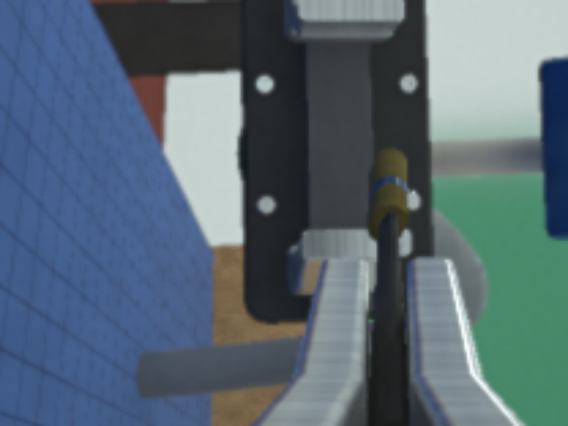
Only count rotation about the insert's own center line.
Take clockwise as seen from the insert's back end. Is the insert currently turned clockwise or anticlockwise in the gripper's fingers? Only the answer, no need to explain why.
Clockwise
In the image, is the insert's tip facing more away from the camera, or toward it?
Away
